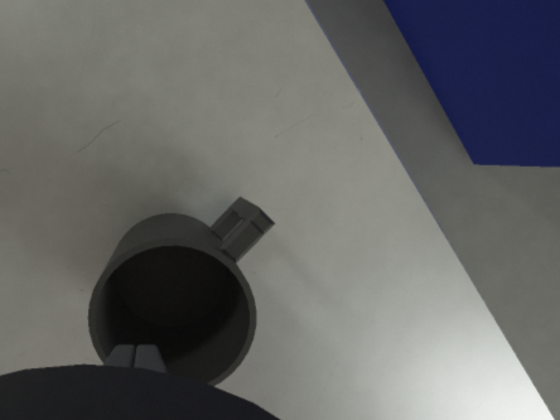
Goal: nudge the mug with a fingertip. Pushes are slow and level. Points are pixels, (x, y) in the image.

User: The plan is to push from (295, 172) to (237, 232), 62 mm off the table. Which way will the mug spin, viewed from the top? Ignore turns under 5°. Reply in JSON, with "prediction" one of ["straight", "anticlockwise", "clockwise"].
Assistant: {"prediction": "straight"}
